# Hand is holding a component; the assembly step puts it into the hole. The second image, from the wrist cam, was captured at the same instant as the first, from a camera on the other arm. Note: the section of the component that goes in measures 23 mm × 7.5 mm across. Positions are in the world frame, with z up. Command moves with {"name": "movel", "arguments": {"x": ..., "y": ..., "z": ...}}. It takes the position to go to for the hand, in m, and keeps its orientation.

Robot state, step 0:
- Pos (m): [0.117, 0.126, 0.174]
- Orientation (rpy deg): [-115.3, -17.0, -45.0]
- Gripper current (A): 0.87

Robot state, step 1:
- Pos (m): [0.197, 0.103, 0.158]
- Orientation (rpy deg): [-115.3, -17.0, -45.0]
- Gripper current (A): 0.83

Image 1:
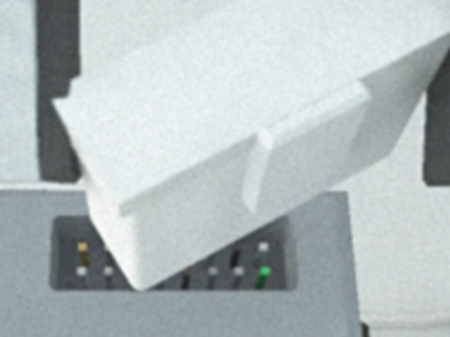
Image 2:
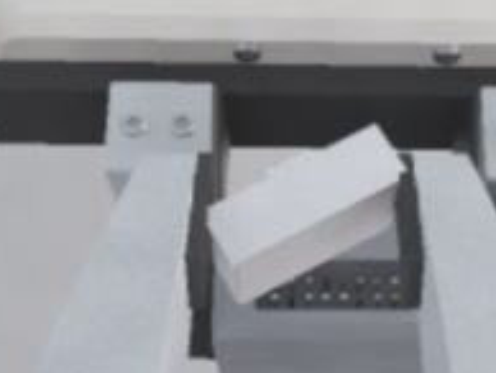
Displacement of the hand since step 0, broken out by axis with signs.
[0.080, -0.023, -0.016]
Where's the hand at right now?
[0.197, 0.103, 0.158]
